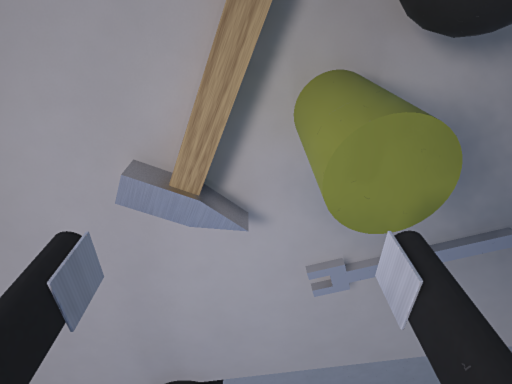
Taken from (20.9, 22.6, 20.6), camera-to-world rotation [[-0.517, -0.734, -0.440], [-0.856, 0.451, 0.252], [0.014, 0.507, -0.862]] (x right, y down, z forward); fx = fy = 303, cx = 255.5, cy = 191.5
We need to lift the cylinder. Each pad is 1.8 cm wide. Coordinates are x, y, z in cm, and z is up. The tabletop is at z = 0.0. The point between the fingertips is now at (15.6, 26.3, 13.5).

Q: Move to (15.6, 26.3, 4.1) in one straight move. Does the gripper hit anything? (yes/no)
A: yes

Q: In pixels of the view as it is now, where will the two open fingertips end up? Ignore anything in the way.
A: (168, 143) and (321, 143)

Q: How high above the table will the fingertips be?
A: 4.1 cm
